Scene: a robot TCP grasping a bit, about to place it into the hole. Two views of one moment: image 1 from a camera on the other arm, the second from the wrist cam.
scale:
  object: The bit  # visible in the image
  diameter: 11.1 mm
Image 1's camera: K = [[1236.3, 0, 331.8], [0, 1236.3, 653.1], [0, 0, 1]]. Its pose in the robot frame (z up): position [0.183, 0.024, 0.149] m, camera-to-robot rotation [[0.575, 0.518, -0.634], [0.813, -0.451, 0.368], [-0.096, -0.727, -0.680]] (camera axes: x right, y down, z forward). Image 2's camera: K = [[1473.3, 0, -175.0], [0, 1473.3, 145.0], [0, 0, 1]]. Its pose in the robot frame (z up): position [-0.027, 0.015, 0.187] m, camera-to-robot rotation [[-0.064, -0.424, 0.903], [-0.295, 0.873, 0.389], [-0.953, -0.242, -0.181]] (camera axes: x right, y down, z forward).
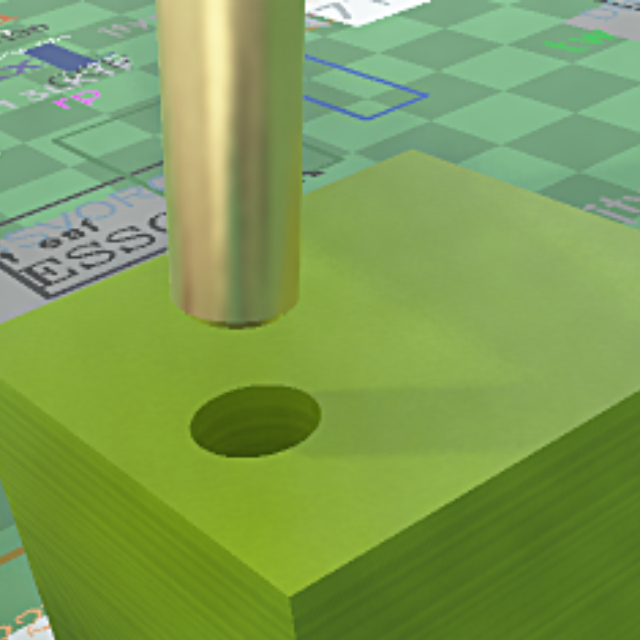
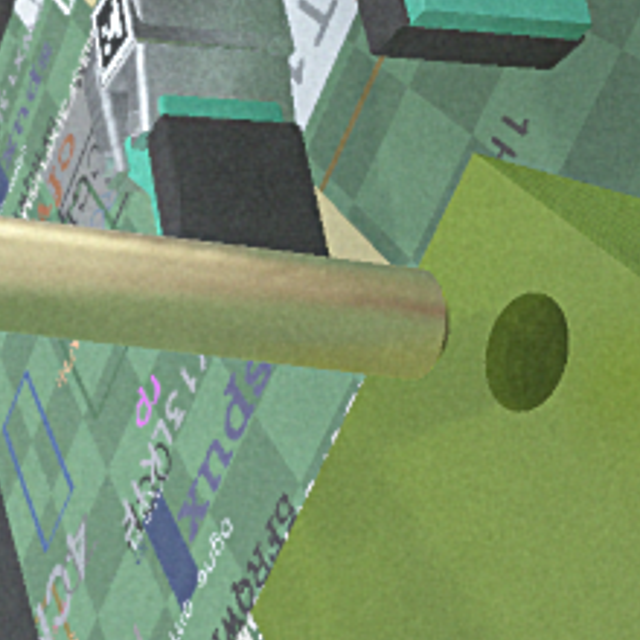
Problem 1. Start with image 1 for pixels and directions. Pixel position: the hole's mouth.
(255, 420)

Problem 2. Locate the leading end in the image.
(235, 306)

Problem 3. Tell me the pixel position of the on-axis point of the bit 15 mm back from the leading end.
(232, 126)

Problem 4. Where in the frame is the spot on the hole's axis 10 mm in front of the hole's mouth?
(239, 322)

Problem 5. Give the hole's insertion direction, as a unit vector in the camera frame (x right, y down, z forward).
[0.10, 0.73, 0.68]

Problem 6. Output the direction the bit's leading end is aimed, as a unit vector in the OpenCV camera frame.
[-0.04, 0.77, 0.64]

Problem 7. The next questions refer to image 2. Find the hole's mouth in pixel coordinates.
(525, 351)

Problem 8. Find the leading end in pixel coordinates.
(426, 325)

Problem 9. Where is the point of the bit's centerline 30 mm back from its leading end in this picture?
(135, 290)

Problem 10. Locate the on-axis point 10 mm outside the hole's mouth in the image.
(438, 330)

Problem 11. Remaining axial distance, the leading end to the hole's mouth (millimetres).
11.6 mm

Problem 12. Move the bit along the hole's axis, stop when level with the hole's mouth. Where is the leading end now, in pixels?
(526, 350)

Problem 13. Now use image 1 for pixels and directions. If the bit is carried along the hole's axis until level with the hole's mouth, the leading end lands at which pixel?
(253, 420)

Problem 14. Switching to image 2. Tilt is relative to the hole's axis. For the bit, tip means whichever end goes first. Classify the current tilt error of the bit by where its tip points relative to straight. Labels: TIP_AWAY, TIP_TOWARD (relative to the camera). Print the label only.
TIP_TOWARD

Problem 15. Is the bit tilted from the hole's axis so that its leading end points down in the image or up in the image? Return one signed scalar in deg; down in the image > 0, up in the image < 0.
-7

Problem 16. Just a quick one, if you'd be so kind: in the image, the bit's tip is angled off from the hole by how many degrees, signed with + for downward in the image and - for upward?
-7°

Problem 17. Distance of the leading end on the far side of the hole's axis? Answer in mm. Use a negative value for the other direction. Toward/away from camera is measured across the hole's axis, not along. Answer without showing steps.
-0.1
